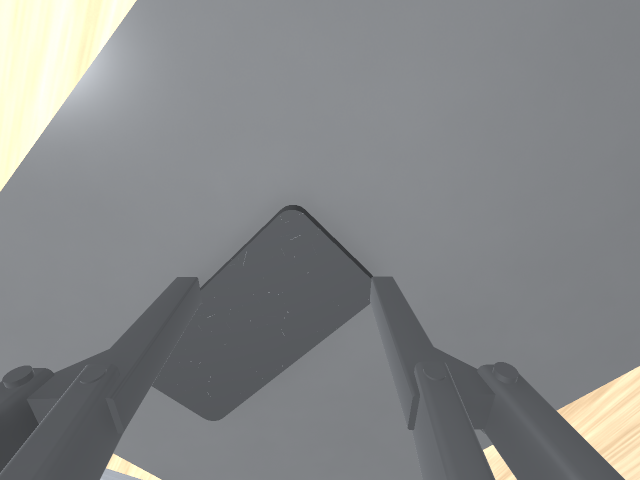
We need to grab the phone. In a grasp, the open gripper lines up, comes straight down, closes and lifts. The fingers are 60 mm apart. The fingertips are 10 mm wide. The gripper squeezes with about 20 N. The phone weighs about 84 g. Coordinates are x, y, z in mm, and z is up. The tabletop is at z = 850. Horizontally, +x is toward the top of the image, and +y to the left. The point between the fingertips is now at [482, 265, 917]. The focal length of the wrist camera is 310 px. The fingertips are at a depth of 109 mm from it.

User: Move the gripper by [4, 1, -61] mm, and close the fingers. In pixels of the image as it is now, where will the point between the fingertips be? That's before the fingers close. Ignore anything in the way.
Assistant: [294, 222]

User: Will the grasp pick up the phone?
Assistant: No.
